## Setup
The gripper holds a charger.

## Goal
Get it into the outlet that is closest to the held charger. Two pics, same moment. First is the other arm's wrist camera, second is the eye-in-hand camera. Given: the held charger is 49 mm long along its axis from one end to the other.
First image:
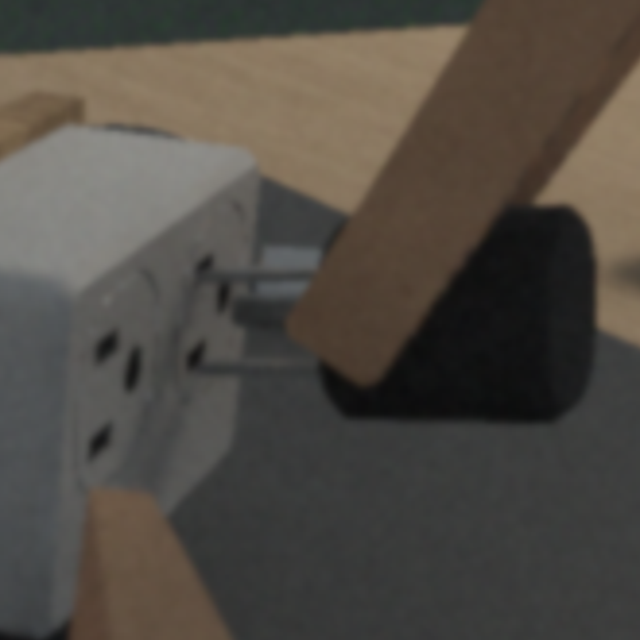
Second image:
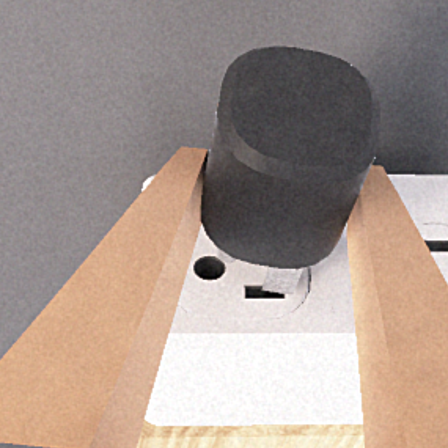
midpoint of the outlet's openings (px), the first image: (211, 303)
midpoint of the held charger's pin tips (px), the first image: (218, 316)
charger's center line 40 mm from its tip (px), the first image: (502, 314)
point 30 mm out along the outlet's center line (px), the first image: (421, 337)
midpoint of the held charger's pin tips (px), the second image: (255, 259)
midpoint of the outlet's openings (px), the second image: (238, 268)
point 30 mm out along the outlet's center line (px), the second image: (244, 159)
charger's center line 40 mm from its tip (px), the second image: (291, 139)
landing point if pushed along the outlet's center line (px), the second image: (255, 266)
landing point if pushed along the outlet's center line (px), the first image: (203, 313)
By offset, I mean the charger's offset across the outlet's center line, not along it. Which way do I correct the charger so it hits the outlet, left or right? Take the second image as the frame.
left
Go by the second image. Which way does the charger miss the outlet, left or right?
right
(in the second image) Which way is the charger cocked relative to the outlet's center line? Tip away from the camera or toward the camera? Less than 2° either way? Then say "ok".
away
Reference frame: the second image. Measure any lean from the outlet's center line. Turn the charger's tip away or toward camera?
toward
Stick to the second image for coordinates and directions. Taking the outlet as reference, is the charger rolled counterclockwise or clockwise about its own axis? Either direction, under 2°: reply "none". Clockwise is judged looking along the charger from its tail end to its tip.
clockwise
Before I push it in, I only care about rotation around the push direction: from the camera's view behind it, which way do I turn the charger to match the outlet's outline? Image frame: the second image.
Counterclockwise
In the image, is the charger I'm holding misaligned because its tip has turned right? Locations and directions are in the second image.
No
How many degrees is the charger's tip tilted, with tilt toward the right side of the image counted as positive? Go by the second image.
-6°
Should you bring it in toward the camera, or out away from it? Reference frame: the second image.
In toward the camera
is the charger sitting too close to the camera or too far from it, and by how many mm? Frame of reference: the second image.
too far from the camera, 0.8 mm
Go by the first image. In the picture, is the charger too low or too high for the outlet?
It's too low in the picture.
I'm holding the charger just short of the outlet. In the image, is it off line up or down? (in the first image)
down
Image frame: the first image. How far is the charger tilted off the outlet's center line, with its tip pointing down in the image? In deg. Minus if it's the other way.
+9
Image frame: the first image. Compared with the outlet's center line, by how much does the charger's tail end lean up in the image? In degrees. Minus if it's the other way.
+9
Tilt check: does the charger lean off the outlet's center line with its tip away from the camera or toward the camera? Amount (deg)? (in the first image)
away, 9°
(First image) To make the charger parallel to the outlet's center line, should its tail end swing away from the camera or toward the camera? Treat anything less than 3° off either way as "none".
away
